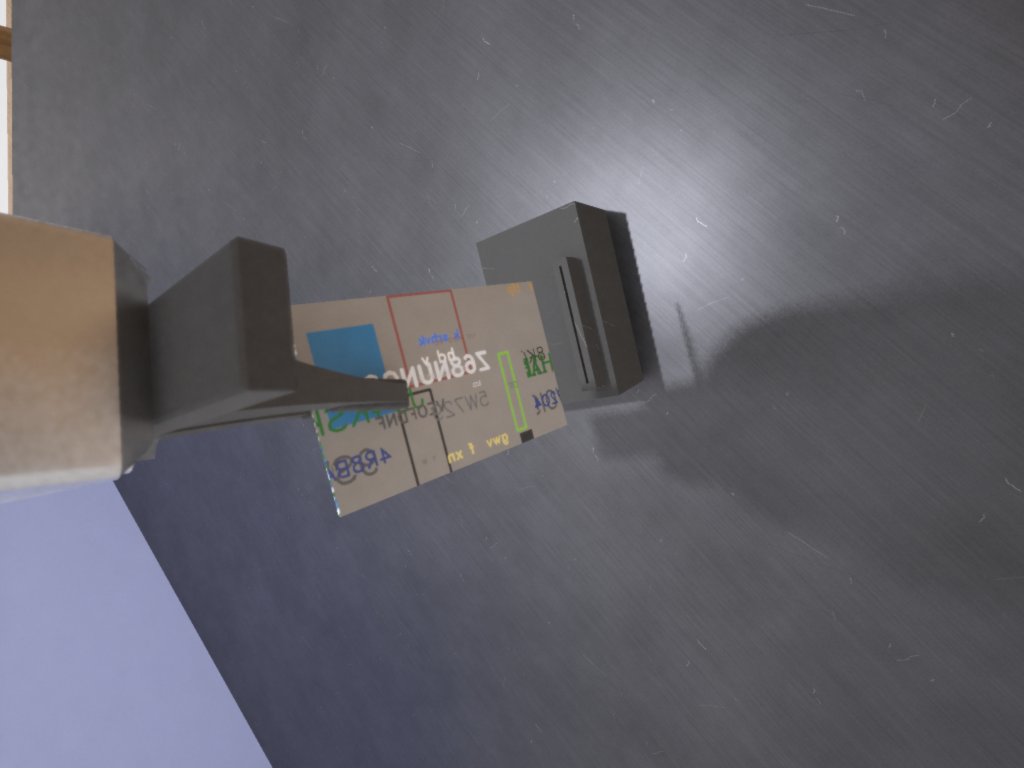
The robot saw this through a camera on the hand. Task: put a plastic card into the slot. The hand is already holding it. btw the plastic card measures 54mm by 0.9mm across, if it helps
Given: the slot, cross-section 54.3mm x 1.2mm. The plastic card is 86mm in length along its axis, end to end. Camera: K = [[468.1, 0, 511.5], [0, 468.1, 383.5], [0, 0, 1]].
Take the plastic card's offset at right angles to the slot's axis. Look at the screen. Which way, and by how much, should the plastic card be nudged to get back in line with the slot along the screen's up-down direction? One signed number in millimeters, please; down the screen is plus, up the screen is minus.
-9 mm

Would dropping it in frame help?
No

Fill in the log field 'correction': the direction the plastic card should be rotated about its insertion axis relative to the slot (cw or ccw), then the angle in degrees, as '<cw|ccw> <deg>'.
cw 2

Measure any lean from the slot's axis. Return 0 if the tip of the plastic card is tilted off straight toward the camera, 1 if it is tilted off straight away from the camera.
0

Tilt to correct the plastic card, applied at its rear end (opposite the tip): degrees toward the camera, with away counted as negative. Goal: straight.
15°

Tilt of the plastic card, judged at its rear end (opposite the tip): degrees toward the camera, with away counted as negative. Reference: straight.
-15°

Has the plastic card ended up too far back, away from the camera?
No
